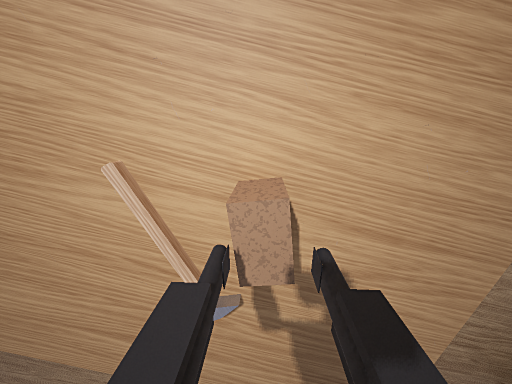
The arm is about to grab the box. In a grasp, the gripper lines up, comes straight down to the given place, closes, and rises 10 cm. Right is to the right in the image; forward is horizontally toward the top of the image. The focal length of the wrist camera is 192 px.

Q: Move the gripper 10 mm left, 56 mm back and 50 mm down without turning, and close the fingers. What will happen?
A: A finger catches its edge, and pushes it aside.

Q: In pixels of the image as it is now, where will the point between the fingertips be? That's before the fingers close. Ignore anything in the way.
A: (259, 271)

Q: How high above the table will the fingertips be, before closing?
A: 46 mm

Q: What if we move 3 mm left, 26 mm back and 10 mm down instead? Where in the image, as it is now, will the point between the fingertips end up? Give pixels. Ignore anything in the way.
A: (266, 274)

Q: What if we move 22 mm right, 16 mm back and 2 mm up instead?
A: (295, 275)

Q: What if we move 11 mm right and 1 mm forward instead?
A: (283, 256)

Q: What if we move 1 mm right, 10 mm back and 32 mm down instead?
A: (270, 246)

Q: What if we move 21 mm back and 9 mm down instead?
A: (269, 272)

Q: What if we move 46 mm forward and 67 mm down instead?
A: (270, 183)

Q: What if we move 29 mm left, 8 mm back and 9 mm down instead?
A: (238, 258)
